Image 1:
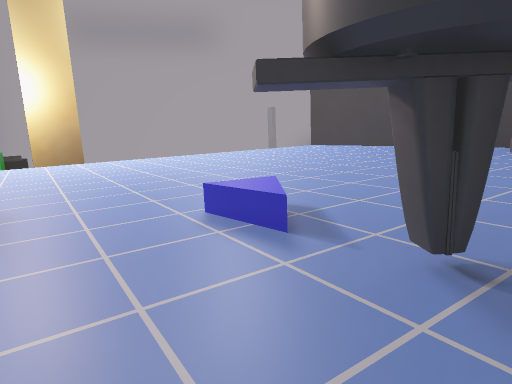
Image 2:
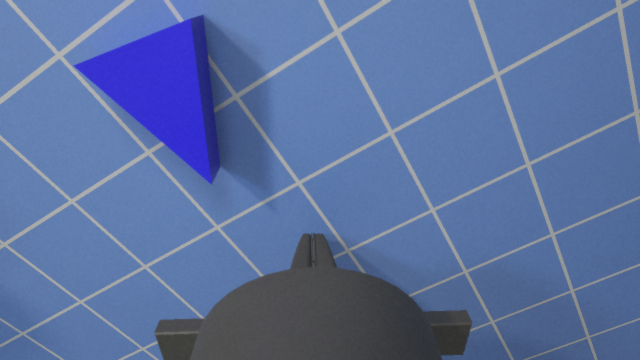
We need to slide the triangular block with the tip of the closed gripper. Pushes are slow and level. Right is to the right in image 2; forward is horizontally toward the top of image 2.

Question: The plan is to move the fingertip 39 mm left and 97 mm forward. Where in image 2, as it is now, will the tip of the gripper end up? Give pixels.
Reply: (195, 18)

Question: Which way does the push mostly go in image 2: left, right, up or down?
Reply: up

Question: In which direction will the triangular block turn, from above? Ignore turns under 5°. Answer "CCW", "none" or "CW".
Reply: CCW

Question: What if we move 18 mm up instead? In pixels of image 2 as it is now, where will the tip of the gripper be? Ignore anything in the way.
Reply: (313, 271)

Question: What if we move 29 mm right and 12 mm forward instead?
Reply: (376, 221)
